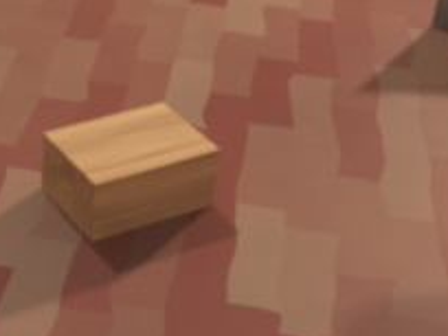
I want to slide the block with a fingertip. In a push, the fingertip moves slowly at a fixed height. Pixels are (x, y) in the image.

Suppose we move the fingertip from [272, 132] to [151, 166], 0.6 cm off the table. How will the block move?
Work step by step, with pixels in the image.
In the image, it goes mostly left.
The center of mass is at [128, 168]. Projected to the push's height, it's at [128, 173].
The push's line passes through the center of mass.
Pushing left, through the center of mass, slides it with almost no turn.
Answer: It slides along with almost no turn.
